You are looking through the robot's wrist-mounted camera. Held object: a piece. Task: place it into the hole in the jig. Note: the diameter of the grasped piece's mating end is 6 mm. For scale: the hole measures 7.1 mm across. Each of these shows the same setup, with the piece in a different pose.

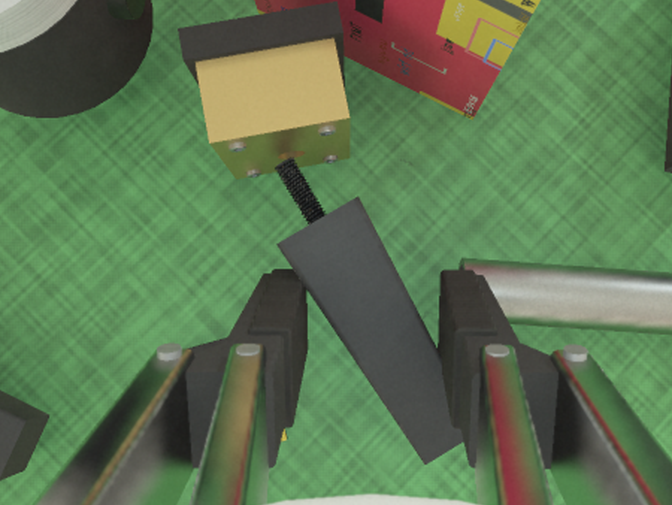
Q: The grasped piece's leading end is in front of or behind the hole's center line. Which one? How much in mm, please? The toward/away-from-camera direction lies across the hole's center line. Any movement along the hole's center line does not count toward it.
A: 2.5 mm behind

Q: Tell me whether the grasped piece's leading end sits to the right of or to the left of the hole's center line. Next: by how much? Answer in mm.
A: 2.4 mm left
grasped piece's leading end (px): x=283, y=162
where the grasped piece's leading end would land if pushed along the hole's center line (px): x=283, y=158
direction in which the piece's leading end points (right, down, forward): [-0.51, -0.86, 0.02]

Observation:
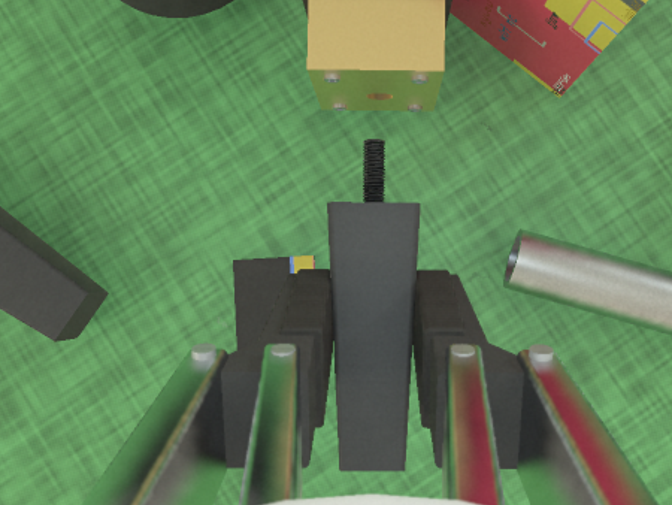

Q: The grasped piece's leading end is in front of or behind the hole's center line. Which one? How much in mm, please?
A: 1.2 mm behind

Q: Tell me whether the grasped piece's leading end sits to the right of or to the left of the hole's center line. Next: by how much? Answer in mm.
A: 1.3 mm left
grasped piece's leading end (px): x=374, y=141
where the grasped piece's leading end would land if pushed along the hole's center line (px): x=374, y=97
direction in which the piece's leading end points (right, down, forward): [0.00, -0.99, 0.11]

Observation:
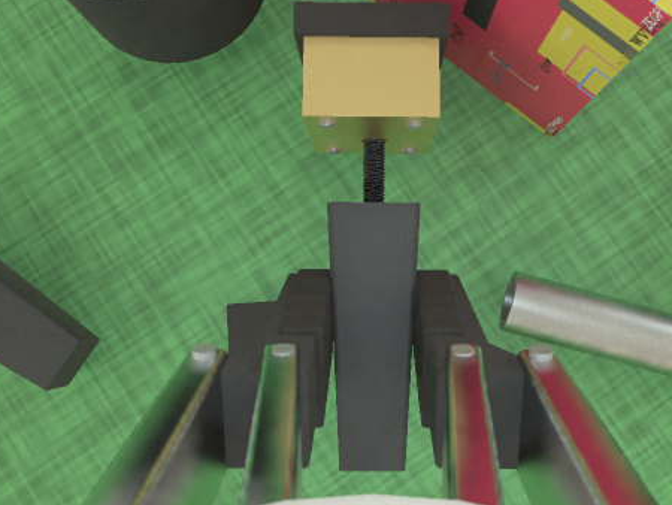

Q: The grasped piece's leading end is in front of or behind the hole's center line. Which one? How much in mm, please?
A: 0.0 mm

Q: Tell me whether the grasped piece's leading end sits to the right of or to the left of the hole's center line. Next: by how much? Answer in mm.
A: 0.0 mm
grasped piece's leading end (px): x=374, y=141
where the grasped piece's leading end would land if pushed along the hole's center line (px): x=374, y=140
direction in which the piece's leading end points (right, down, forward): [0.00, -0.99, 0.11]

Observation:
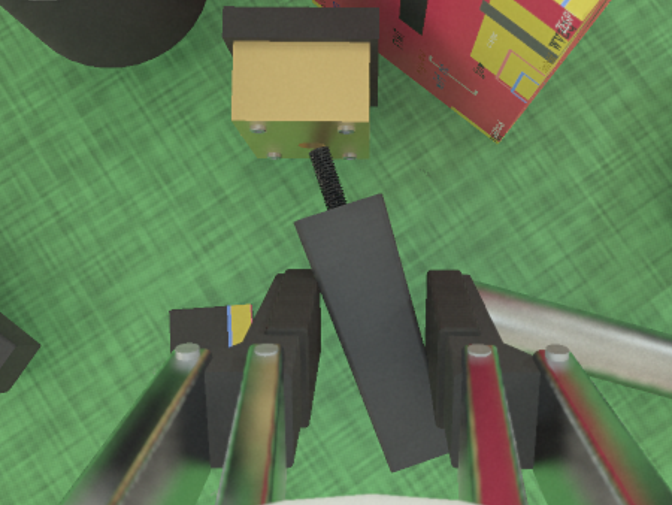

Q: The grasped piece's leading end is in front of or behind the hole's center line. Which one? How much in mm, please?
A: 0.9 mm behind

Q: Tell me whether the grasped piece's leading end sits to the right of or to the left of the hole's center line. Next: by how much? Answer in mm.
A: 1.9 mm right
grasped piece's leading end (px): x=318, y=150
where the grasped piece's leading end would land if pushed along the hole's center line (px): x=318, y=146
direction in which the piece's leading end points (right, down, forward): [-0.32, -0.94, 0.12]
